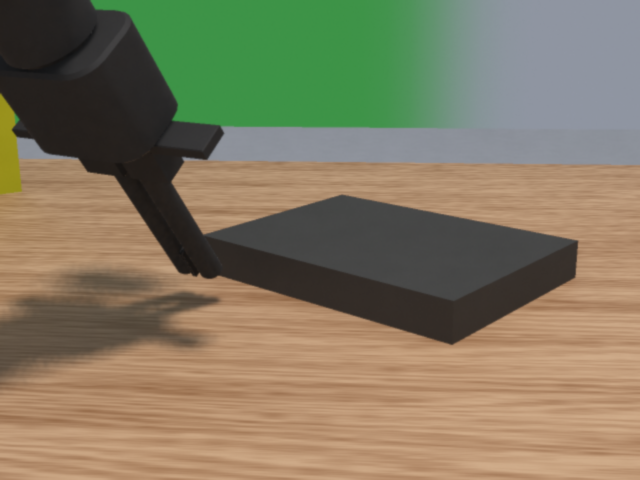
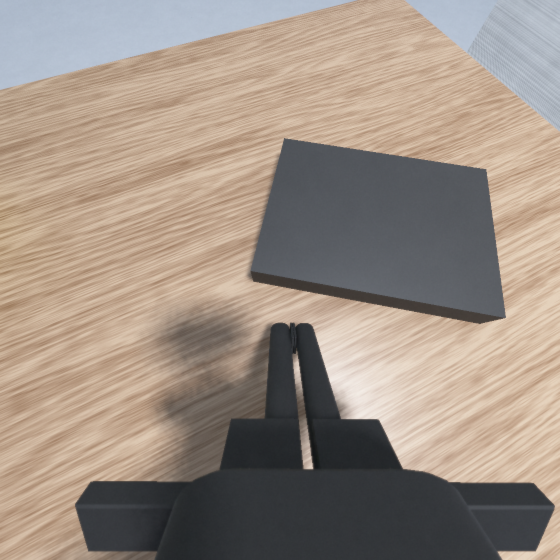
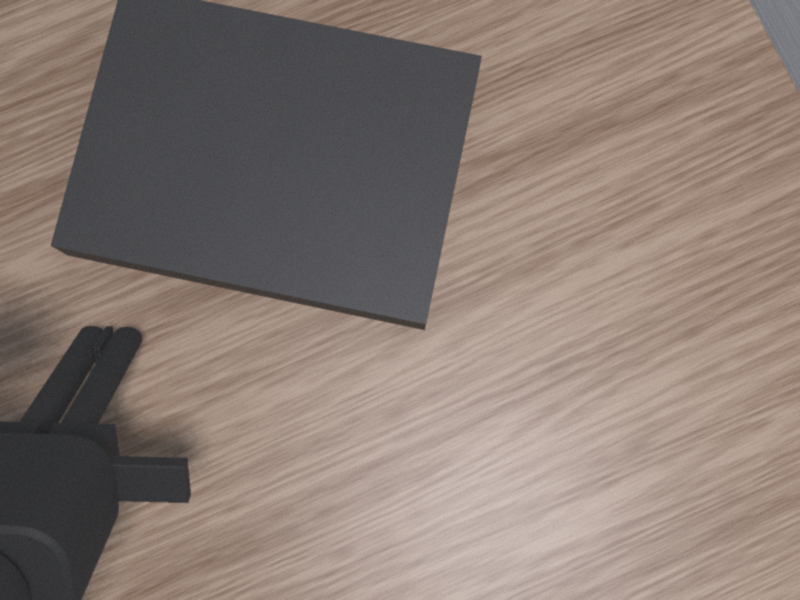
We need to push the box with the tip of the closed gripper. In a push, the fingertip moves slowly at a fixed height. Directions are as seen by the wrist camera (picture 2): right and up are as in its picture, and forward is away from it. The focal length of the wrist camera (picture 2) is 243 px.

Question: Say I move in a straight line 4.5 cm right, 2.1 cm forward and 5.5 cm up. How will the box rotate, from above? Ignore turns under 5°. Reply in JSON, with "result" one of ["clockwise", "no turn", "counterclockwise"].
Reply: {"result": "no turn"}

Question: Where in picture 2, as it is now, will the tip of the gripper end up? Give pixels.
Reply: (350, 250)
